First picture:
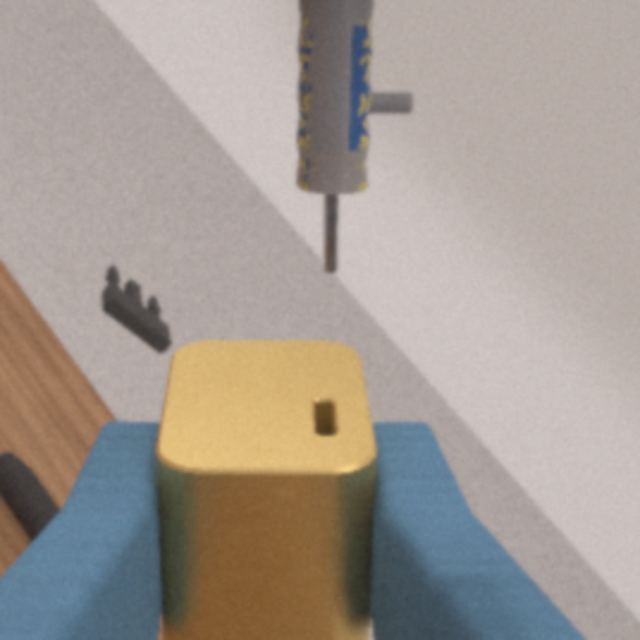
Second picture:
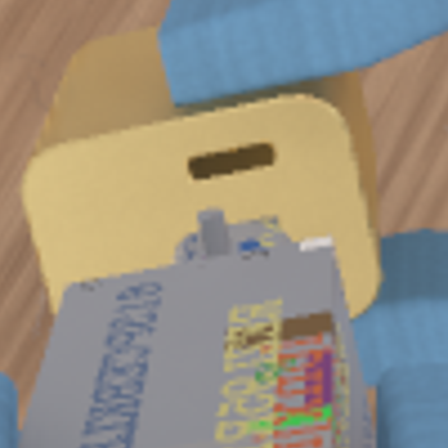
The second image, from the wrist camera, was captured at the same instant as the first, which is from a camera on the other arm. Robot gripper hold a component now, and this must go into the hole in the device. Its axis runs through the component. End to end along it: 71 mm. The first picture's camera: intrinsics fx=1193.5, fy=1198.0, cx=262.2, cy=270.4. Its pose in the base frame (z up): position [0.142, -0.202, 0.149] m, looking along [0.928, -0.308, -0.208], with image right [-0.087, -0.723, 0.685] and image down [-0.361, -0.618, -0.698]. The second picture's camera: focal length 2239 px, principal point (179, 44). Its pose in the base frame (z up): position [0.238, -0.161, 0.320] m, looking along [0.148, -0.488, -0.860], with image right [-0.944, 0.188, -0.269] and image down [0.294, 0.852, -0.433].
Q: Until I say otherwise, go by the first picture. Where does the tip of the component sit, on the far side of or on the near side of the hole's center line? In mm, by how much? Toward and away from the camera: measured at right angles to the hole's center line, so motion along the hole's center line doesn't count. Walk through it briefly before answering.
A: The first picture: tip at (330, 260), hole at (324, 416)
The second picture: tip at (239, 229), hole at (231, 162)
Let g be the gap along the axis, d the offset away from the first picture's camera, and s the offset to the right in the first picture
s ≈ 0.2 mm
In the first picture it looks 17.8 mm out along the axis: 0.88 g + 0.47 d = 17.8
In the second picture it looks 1.6 mm across the axis (right is positive): -0.95 d - 0.3 s = 1.6
Solving: g = 21.2 mm, d = -1.7 mm
So: near side, 1.7 mm

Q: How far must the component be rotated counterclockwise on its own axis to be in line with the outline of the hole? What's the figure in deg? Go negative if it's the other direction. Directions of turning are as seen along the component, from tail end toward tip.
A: +1

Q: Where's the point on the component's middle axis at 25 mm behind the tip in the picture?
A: (334, 43)

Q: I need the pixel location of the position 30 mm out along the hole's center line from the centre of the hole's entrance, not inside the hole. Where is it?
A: (329, 182)

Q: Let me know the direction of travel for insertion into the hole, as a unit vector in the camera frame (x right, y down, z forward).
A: [0.00, 0.93, 0.36]

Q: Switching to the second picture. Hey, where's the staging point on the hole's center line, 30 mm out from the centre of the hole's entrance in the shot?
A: (217, 268)

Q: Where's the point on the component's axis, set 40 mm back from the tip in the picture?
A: (218, 408)

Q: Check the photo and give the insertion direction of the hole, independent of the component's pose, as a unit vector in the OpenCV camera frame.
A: [0.07, -0.27, 0.96]

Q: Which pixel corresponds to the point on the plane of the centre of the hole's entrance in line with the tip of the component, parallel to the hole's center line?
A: (247, 158)

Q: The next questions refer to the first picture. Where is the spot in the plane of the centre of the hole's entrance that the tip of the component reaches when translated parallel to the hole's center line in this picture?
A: (326, 423)
